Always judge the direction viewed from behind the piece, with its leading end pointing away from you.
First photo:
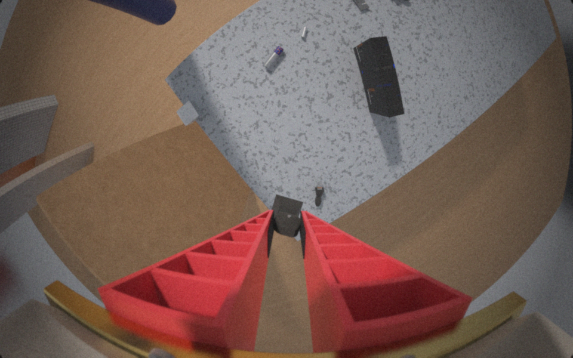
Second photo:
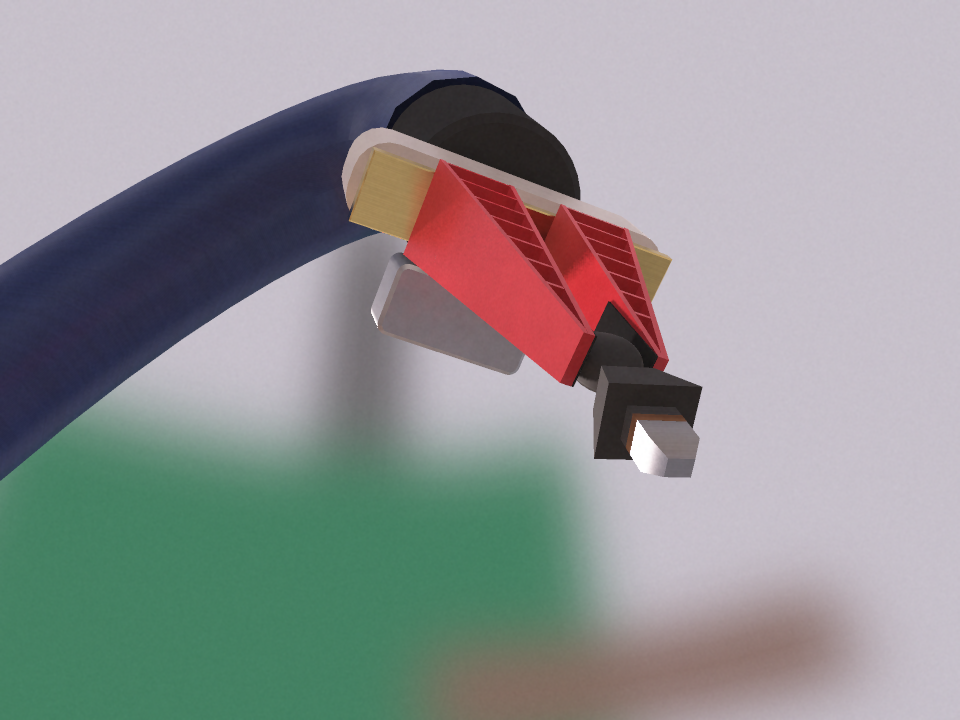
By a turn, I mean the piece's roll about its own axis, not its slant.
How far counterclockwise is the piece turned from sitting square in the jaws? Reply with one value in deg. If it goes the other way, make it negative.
-15.3

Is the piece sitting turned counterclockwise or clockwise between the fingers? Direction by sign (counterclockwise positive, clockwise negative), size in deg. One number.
-15.3
